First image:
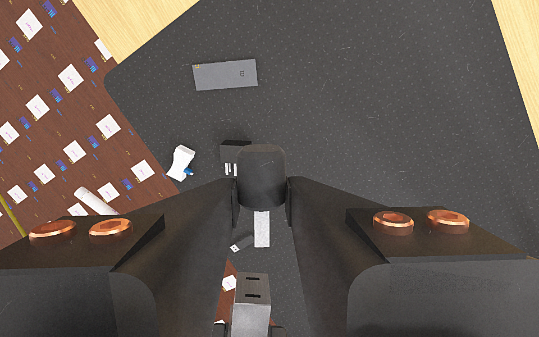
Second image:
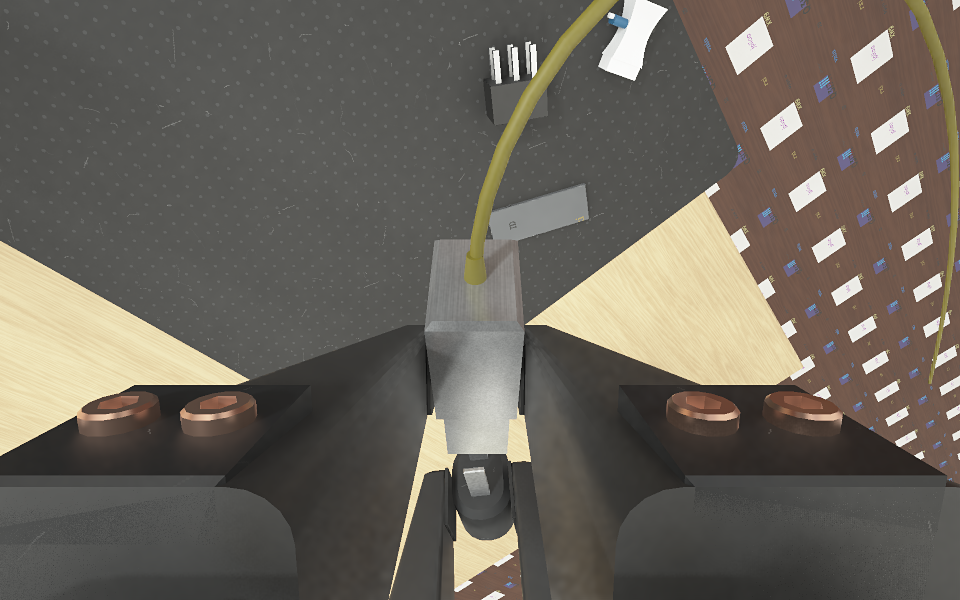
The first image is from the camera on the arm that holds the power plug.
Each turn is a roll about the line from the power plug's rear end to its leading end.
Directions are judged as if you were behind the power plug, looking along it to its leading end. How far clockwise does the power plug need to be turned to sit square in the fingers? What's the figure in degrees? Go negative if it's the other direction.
0
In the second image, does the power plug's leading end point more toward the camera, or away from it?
toward
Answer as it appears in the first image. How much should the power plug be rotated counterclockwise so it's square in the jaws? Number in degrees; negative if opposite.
0
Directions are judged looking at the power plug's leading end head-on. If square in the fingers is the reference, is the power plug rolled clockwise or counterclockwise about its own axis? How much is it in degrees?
0°
